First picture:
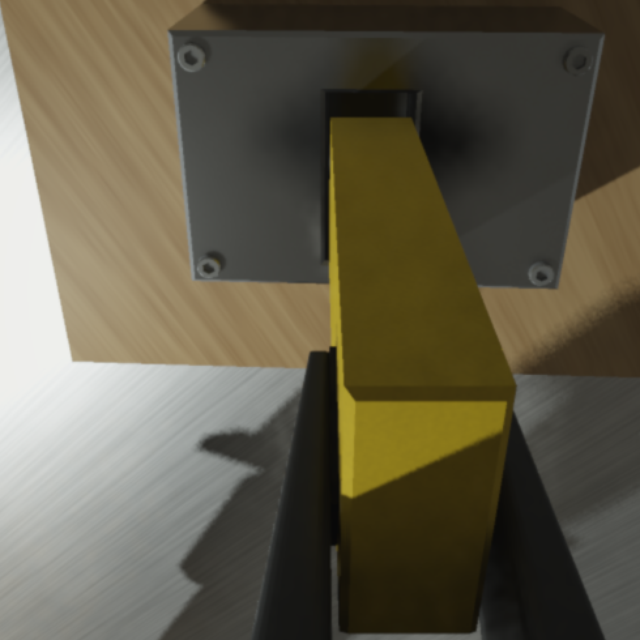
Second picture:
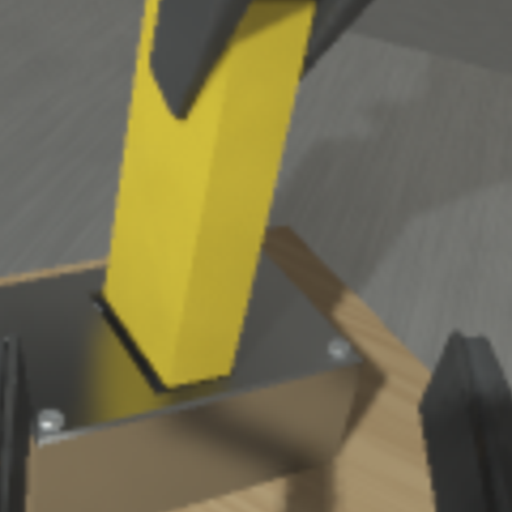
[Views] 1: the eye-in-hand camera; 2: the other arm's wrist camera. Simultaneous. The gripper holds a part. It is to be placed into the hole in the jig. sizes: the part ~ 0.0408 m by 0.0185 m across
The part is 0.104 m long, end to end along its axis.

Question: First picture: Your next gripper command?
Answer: Swing the part's back end 3° to the left, pivoting on its tip. Shift the part 3.4 mm nearer to the camera. Then push it straight in.
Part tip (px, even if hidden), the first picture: [367, 198]
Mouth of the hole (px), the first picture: [368, 183]
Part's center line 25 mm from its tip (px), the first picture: [374, 242]
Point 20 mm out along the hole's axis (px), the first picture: [369, 216]
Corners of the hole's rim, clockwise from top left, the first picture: [325, 93], [417, 94], [406, 263], [324, 262]
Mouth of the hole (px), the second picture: [158, 333]
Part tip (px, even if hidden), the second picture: [164, 336]
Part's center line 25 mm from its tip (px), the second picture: [178, 260]
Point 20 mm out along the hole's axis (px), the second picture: [165, 273]
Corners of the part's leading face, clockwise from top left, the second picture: [109, 300], [160, 291], [223, 375], [168, 386]
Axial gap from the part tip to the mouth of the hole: 1.4 mm
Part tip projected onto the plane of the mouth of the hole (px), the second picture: [163, 340]
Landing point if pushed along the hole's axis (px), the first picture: [367, 196]
